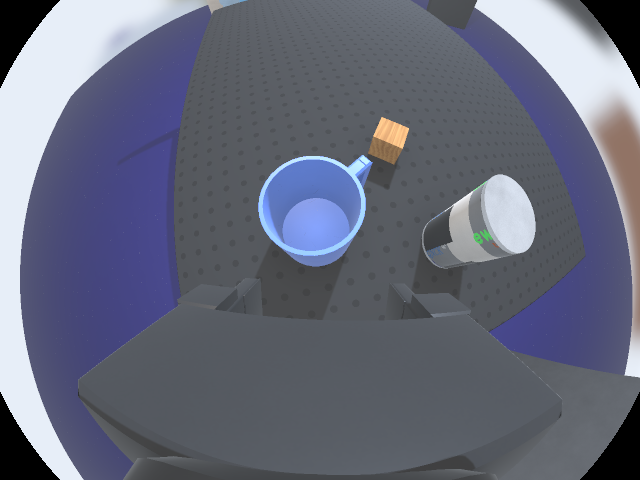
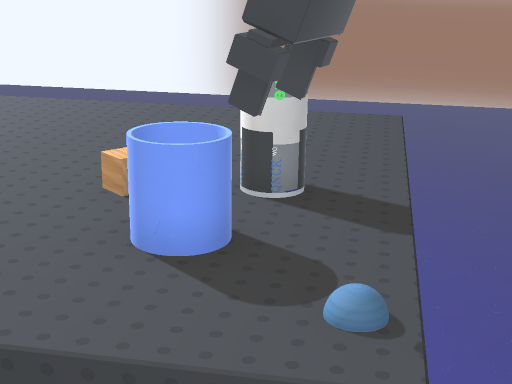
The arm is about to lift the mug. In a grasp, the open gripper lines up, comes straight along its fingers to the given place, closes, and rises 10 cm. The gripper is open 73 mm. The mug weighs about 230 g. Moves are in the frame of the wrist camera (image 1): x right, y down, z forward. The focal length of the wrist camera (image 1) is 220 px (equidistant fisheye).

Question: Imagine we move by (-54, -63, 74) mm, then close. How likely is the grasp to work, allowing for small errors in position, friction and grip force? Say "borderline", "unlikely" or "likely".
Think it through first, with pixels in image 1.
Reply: Open fingertips: (227, 209) and (303, 210)
Their height above the table: 61 mm
Way in: clear.
The fingers overlap it by 34 mm from their tips.
Width at the pads: 9 mm
Once gripped, the pads press on it about 15° from head-on.
Weight: about 230 g
Center of mass: (318, 216)
The pads can hold that.
Answer: likely

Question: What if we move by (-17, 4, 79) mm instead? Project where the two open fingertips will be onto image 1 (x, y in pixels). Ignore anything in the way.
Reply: (265, 279) and (343, 283)

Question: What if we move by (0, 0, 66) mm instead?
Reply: (281, 278) and (364, 281)

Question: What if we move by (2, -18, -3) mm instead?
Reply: (262, 268) and (393, 272)

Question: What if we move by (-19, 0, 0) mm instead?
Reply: (231, 295) and (355, 303)
